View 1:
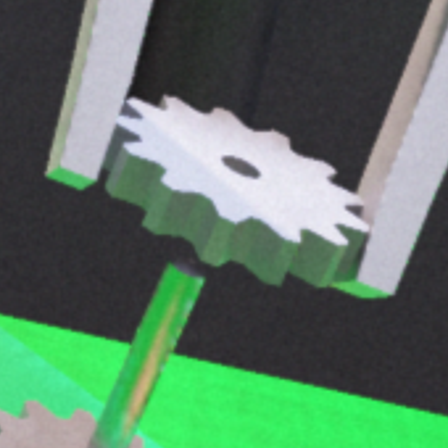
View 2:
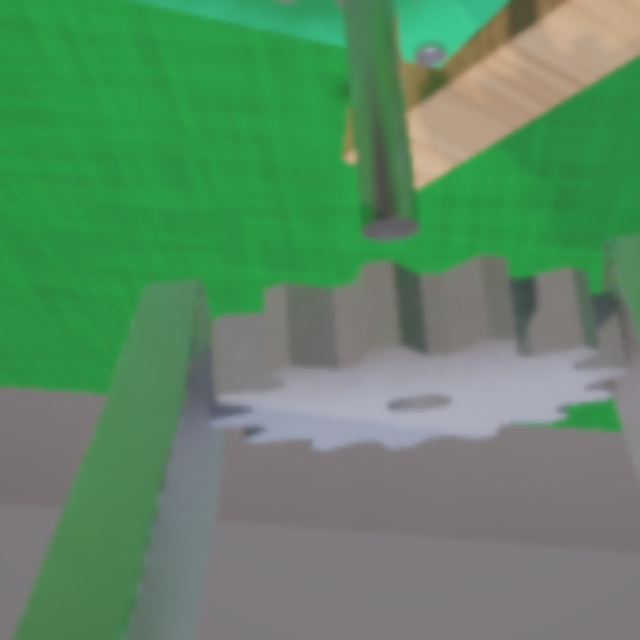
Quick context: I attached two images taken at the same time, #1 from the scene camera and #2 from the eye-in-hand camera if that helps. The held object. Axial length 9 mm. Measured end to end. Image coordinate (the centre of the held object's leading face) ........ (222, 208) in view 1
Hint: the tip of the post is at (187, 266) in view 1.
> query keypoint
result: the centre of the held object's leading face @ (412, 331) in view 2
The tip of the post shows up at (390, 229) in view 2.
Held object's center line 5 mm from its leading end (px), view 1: (232, 185)
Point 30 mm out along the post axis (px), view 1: (249, 128)
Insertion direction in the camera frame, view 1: [-0.33, 0.90, 0.29]
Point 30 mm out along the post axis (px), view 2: (413, 466)
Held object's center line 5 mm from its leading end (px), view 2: (416, 370)
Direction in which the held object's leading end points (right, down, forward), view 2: [-0.09, -0.93, 0.36]
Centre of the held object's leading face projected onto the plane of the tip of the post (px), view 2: (401, 229)
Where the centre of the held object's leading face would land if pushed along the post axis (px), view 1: (195, 270)
